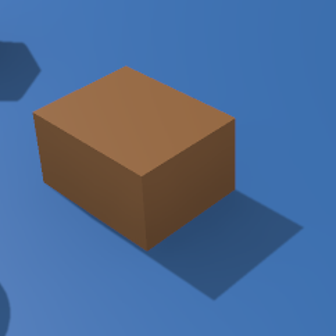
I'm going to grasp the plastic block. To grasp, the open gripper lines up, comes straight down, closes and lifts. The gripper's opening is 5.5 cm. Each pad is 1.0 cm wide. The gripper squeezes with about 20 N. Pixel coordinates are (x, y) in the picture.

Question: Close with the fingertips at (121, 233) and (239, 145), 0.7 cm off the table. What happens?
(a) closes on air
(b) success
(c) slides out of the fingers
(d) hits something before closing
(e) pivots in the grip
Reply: b
